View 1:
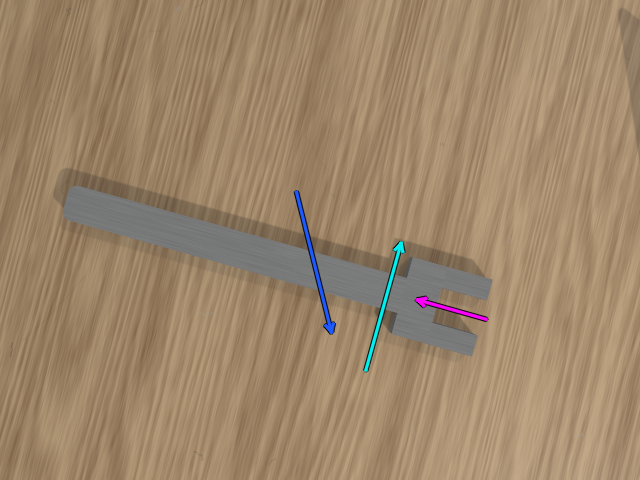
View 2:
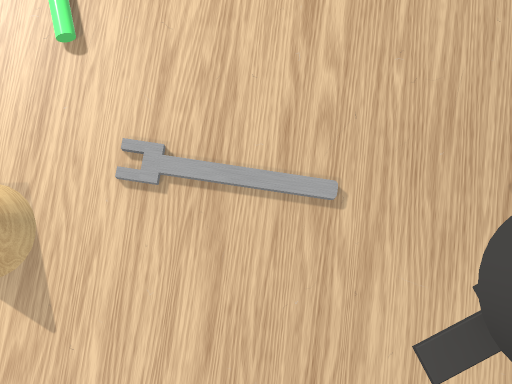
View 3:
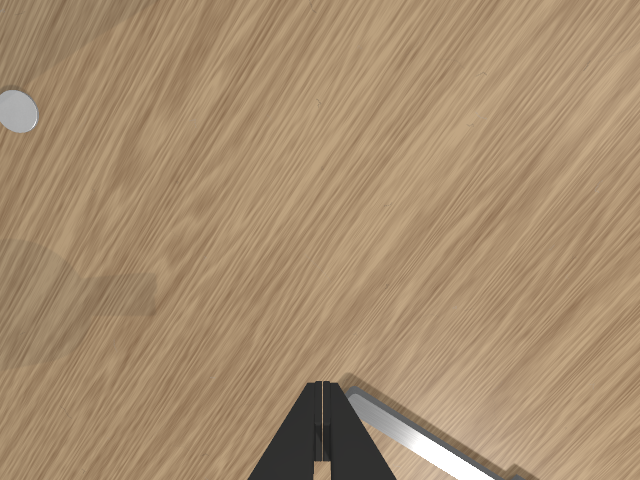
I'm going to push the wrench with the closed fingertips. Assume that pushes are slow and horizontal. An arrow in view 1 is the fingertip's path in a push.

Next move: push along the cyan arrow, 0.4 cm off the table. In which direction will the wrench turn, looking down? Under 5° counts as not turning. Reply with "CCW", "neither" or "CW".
CCW
